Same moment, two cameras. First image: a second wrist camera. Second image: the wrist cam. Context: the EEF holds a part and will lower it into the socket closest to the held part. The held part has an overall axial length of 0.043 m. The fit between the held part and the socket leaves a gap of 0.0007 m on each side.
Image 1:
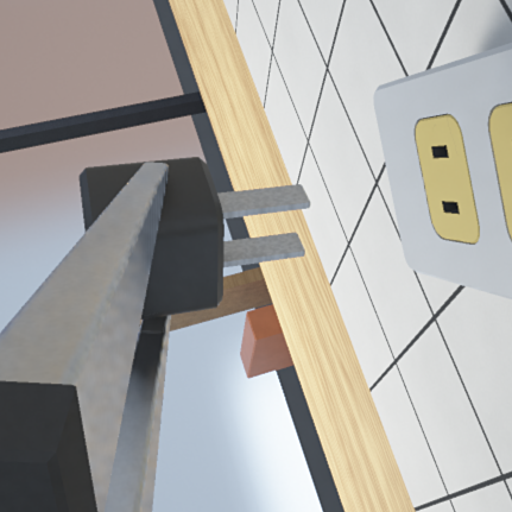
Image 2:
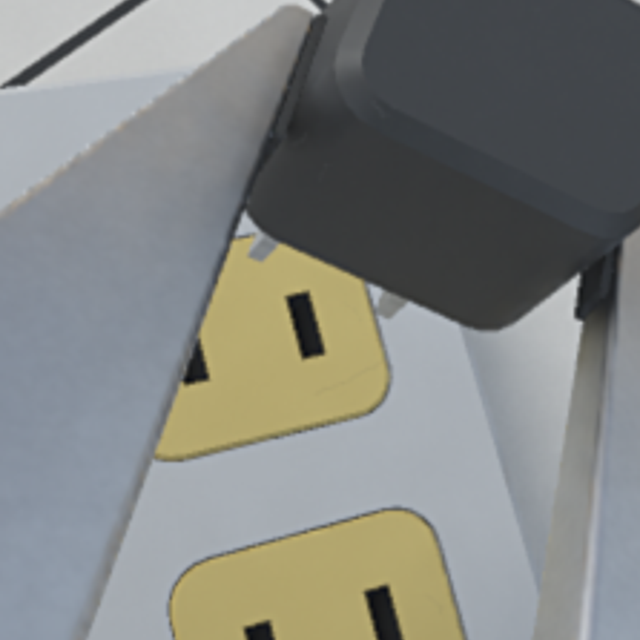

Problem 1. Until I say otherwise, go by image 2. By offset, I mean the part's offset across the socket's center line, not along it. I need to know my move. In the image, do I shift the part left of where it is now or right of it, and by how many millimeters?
Left of it, 0.8 mm
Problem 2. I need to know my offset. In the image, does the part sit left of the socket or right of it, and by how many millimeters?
Right of it, 0.8 mm
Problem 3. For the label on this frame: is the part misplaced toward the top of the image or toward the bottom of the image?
Bottom
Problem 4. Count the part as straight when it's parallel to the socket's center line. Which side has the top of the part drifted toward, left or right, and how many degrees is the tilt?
Right, 6°
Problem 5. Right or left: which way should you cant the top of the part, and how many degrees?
Left, 6 degrees
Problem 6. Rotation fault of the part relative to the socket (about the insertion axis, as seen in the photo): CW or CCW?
CW
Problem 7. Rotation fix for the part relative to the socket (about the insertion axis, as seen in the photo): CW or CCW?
CCW
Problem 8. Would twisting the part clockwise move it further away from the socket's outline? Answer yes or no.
Yes
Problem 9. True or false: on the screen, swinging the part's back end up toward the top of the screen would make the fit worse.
True
